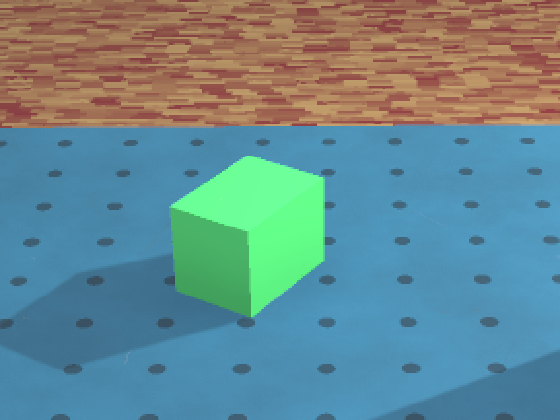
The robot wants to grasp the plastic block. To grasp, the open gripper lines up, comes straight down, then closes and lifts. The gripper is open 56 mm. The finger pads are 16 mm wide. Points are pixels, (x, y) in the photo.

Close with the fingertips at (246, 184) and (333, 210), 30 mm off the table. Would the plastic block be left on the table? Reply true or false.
false
